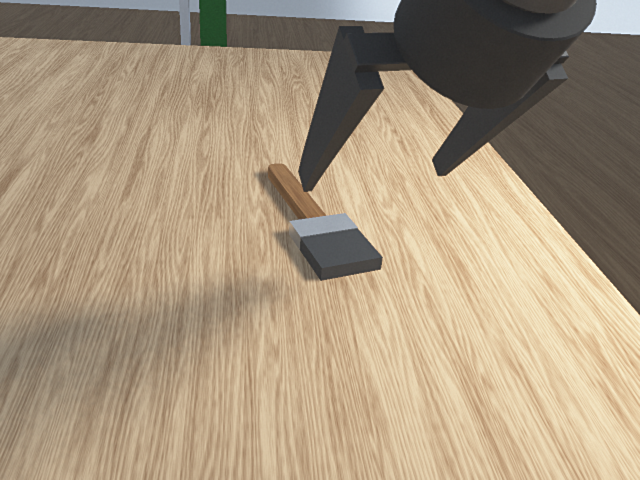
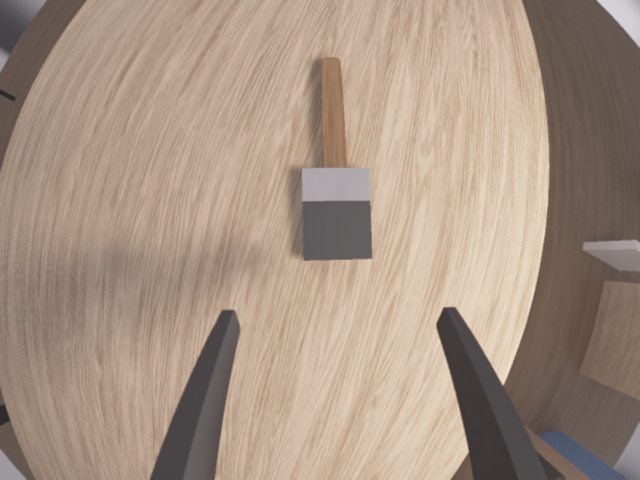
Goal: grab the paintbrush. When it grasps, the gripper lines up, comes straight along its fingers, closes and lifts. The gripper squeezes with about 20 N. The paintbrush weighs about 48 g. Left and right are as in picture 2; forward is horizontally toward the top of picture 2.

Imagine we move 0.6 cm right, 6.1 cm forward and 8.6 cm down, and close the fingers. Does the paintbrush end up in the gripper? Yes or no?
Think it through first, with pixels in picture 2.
Open fingertips: [278, 210] and [398, 210]
Their height above the table: 1.2 cm
Way in: clear.
The fingers overlap it by 0.5 cm from their tips.
Width at the pads: 5.2 cm
Once gripped, the pads press on it head-on.
Weight: about 48 g
Center of mass: [335, 170]
The pads can hold that.
Answer: Yes

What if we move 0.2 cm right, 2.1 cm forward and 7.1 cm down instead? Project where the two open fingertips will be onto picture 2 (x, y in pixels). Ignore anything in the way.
[269, 264] and [399, 264]

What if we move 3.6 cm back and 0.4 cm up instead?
[241, 391] and [435, 386]

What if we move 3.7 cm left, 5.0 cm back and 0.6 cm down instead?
[186, 395] and [357, 407]

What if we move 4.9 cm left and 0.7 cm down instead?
[157, 307] and [335, 316]
